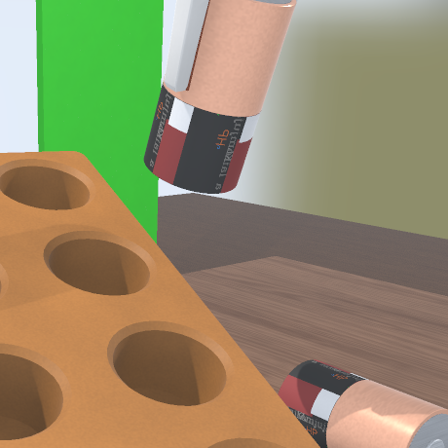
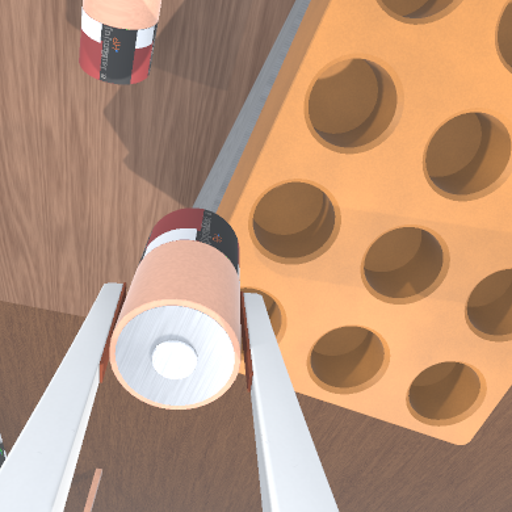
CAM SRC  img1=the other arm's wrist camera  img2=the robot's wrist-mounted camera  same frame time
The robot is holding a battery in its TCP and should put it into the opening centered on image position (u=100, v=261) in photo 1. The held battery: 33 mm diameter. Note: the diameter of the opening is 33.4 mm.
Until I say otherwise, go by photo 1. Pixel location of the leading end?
(190, 170)
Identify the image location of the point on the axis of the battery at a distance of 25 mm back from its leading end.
(210, 100)
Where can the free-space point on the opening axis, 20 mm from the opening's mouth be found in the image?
(111, 207)
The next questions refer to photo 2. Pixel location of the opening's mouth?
(294, 223)
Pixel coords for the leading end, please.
(193, 250)
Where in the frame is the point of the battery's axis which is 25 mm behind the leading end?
(187, 285)
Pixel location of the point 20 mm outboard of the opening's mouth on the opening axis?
(303, 244)
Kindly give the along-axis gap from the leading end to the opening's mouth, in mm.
23
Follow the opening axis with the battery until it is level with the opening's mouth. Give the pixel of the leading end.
(194, 225)
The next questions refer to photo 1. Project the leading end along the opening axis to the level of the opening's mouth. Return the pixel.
(176, 227)
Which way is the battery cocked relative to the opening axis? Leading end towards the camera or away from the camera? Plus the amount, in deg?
2° towards
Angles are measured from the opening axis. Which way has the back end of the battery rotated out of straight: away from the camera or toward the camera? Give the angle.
Away from the camera, 2°
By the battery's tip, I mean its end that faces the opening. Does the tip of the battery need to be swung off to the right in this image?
Yes.
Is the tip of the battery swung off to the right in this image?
No.
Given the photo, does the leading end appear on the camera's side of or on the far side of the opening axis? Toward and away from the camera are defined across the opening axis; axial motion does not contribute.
far side
